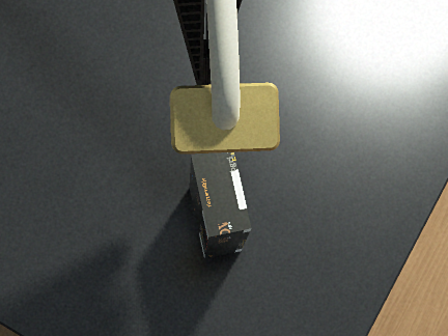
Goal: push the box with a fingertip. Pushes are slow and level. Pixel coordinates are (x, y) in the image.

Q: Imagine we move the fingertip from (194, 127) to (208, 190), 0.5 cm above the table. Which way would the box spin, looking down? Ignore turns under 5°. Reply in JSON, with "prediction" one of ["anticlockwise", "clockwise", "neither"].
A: {"prediction": "neither"}
